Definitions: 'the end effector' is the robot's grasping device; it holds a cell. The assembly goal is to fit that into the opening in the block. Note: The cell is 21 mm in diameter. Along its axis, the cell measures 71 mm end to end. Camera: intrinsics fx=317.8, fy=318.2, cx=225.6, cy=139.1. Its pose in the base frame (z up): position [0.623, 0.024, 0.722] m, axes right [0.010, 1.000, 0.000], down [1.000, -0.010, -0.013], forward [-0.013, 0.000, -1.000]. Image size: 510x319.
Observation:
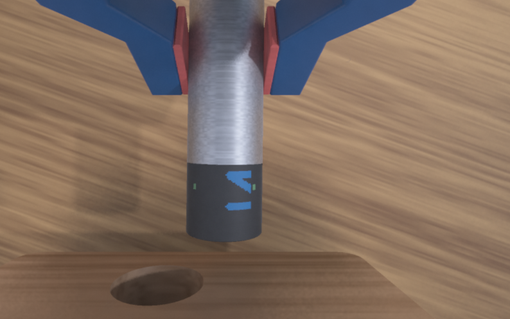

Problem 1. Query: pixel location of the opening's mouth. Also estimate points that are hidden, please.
(158, 282)
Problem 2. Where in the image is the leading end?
(223, 231)
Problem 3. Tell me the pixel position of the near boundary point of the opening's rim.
(152, 305)
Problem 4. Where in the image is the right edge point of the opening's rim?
(203, 280)
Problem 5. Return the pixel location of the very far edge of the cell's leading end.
(220, 222)
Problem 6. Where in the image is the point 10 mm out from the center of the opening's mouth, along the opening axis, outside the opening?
(158, 242)
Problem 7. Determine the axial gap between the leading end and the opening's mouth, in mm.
10.8 mm
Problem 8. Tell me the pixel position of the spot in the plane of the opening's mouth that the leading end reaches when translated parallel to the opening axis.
(223, 270)
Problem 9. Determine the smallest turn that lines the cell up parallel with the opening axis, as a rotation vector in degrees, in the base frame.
[0, 0, 1]
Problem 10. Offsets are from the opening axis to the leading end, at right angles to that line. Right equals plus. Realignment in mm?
-17.3 mm
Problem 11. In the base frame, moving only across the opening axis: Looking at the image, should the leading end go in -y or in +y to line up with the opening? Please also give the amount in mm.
-y, 16.6 mm
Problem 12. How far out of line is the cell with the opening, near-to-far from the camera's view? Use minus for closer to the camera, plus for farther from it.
+6.1 mm
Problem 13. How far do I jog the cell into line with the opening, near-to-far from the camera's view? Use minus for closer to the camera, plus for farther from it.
-6.1 mm
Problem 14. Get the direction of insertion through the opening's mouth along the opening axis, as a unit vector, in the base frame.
[1.00, -0.01, 0.00]
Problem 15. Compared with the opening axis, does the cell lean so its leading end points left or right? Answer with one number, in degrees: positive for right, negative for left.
-1
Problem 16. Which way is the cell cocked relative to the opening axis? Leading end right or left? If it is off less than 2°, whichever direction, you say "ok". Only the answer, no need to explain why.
ok
